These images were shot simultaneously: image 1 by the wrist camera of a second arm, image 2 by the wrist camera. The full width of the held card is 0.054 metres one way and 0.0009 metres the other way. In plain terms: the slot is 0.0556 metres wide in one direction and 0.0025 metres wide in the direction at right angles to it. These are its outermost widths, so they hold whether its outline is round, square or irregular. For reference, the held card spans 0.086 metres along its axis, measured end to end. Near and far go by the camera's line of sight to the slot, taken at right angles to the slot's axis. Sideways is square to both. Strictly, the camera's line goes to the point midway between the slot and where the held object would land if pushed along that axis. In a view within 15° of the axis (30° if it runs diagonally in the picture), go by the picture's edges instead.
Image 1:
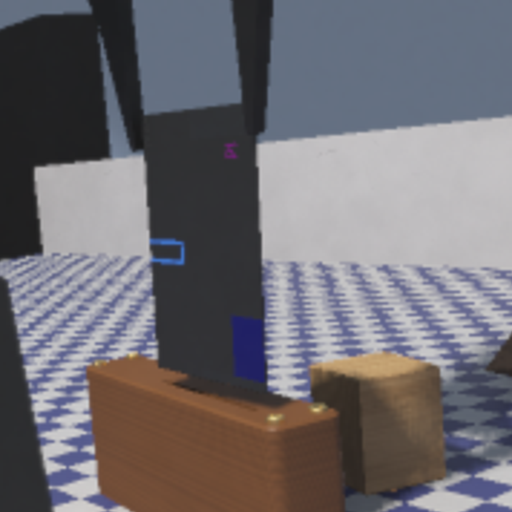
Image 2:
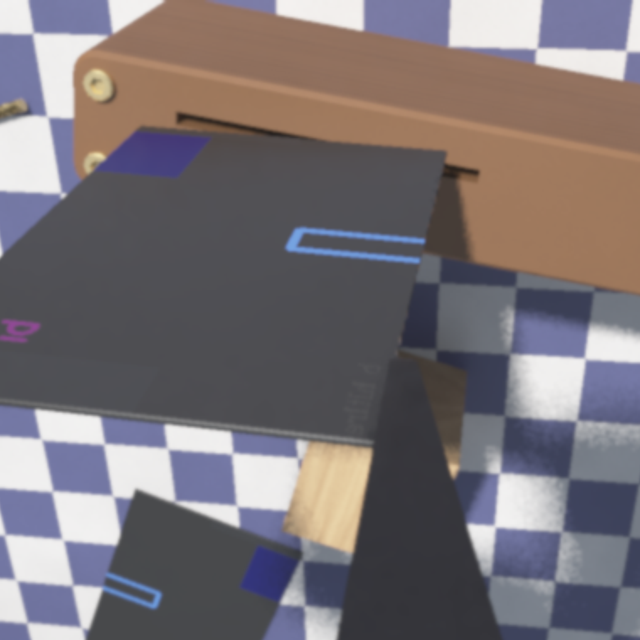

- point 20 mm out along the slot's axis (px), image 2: (307, 186)
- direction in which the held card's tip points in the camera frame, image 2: [0.15, -0.55, 0.82]
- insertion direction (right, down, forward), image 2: [0.12, -0.53, 0.84]
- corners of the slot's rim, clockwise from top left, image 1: (162, 381), (168, 380), (260, 409), (253, 411)
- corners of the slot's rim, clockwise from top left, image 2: (176, 111), (480, 170), (477, 183), (175, 125)
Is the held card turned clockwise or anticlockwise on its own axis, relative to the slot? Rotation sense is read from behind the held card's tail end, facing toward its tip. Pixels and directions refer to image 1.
anticlockwise
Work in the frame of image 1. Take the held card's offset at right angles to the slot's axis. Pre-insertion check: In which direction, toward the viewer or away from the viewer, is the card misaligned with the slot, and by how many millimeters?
Toward the viewer, 6 mm
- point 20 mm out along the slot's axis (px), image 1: (202, 335)
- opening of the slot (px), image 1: (207, 394)
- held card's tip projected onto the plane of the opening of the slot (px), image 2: (298, 128)
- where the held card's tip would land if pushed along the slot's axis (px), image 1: (210, 399)
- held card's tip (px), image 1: (208, 379)
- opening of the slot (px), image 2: (326, 147)
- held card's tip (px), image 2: (291, 140)
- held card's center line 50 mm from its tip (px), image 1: (200, 225)
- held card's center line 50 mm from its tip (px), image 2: (210, 264)
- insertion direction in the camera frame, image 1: [0.12, 0.98, 0.16]
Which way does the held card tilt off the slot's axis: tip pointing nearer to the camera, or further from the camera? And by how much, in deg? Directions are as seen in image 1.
0°
